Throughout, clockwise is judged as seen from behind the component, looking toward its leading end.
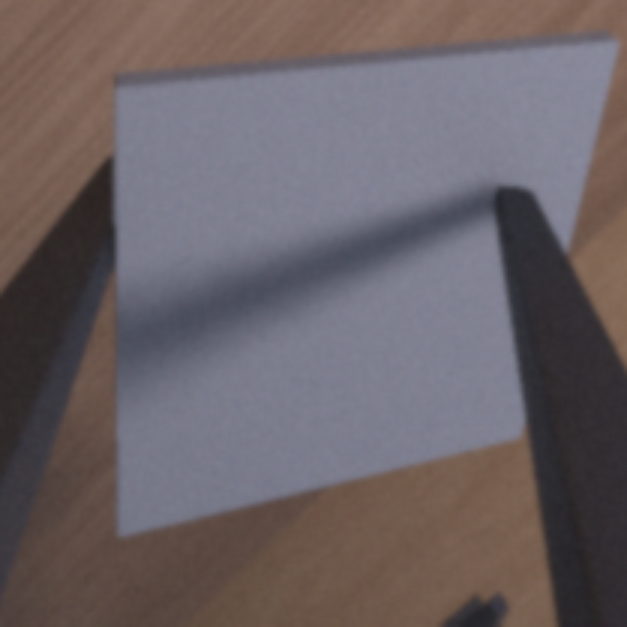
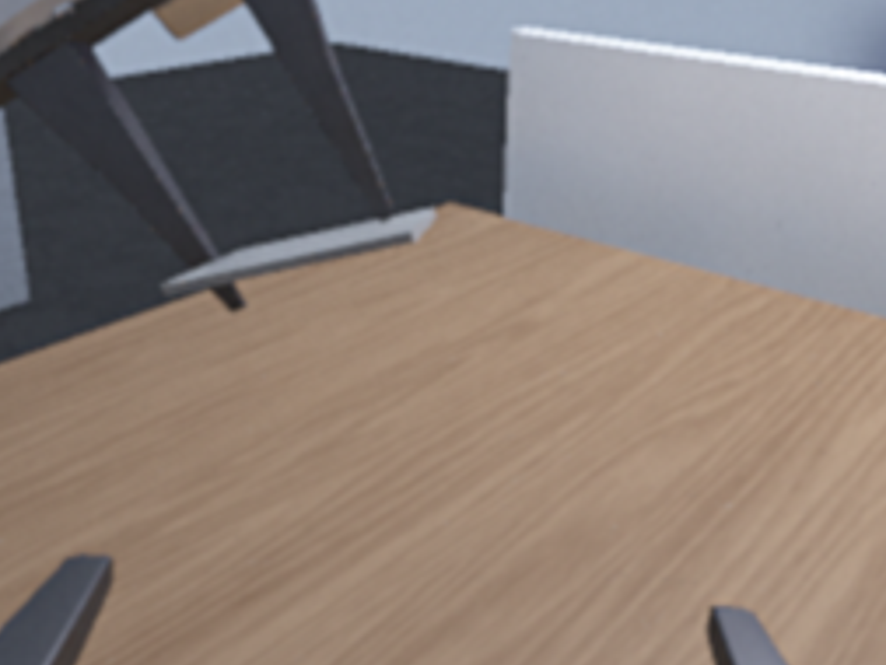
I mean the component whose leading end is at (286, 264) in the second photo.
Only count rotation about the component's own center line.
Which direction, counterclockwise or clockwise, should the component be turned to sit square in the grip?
clockwise
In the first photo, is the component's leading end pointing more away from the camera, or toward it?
away
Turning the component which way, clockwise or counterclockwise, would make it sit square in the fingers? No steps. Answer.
clockwise
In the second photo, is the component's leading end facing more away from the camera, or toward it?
toward
